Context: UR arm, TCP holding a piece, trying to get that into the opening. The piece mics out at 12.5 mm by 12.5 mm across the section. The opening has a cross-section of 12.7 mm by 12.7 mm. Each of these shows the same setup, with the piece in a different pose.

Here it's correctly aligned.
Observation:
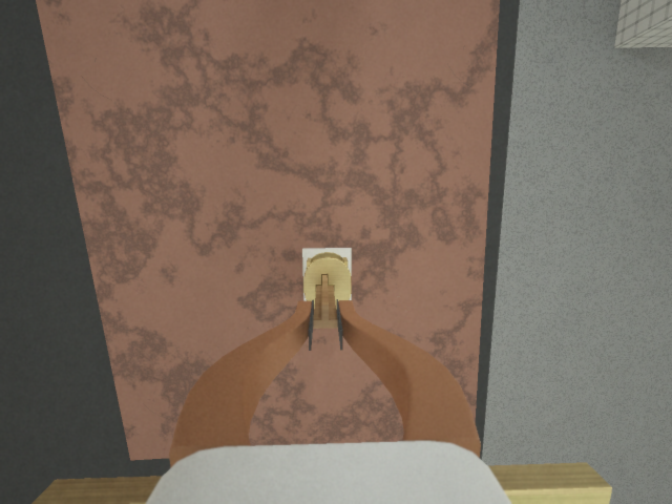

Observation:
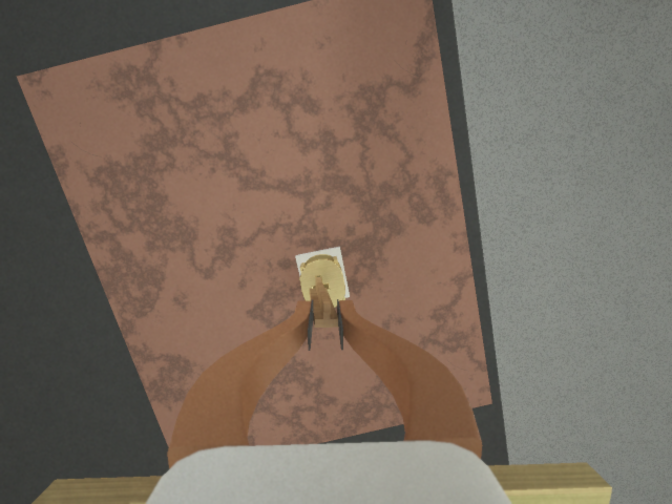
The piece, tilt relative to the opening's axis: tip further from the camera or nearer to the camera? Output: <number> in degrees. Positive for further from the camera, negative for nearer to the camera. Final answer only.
2
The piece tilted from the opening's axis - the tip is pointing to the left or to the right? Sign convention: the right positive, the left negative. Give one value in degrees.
-5
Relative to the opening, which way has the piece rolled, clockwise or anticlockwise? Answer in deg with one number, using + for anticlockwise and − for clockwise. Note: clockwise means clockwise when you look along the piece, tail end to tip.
-13
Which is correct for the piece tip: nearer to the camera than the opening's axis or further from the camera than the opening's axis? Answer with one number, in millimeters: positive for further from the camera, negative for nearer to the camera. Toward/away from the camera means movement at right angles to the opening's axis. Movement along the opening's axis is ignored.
-3
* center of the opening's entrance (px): (319,283)
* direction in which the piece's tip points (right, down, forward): [-0.12, -0.15, 0.98]
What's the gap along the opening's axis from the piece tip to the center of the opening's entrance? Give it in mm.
Hard to tell from this far: about 6 to 30 mm. A closer look would help.

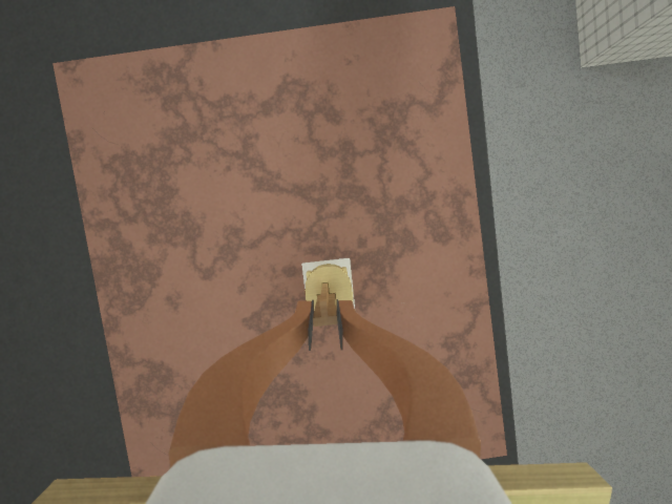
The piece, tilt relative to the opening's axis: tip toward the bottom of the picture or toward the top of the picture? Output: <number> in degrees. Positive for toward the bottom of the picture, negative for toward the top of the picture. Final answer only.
0
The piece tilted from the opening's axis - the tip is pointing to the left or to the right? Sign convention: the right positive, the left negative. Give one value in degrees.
0
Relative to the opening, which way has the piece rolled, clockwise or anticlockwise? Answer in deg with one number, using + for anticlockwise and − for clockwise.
0
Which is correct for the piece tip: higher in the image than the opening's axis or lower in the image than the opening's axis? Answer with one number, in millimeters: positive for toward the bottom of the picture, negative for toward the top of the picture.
0
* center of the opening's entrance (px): (325,291)
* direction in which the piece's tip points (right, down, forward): [-0.01, -0.05, 1.00]
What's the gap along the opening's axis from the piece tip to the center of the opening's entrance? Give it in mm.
Hard to tell when looking along the axis: about 0 to 12 mm. A side view would settle it.

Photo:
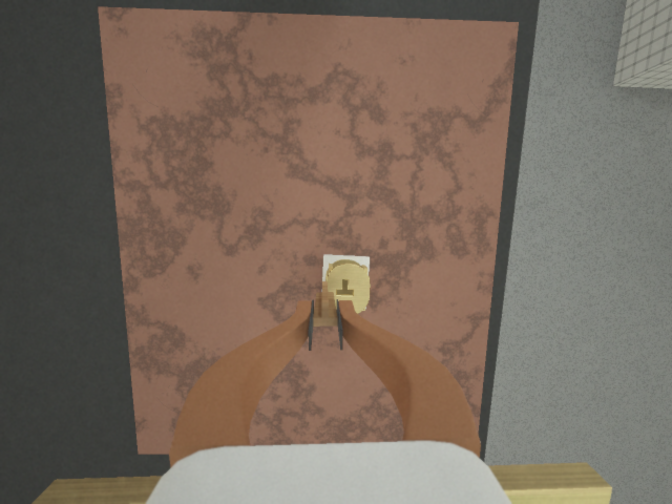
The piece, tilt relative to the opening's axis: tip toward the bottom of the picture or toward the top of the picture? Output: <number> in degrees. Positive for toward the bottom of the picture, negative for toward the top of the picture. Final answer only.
3
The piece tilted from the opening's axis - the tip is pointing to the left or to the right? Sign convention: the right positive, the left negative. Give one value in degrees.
0
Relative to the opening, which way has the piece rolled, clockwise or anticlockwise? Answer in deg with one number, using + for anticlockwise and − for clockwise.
3
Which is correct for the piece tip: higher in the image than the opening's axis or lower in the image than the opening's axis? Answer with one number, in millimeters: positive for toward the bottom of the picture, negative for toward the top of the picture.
-1
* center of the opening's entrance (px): (345,287)
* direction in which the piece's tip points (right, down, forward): [-0.03, -0.09, 1.00]
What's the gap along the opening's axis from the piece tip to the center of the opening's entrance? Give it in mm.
Hard to tell when looking along the axis: about 0 to 23 mm. A side view would settle it.

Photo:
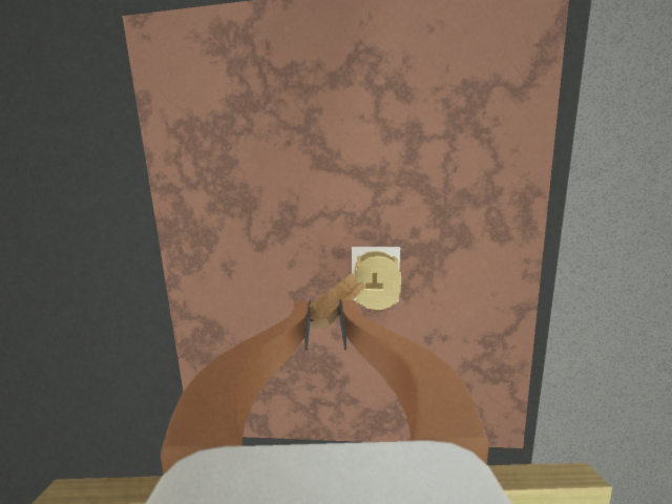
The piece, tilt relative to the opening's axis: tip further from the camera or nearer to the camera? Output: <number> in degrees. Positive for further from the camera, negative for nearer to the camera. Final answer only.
0
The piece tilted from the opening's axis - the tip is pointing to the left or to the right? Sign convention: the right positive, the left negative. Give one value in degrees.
18
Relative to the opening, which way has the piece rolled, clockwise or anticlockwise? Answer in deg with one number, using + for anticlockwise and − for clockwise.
24
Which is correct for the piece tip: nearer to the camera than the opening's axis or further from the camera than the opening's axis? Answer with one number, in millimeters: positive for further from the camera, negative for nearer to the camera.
-4
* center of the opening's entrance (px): (374,281)
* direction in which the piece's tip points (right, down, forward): [0.39, -0.21, 0.90]
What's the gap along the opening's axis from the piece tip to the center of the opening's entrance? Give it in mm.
Hard to tell from this far: about 0 to 23 mm. A closer look would help.
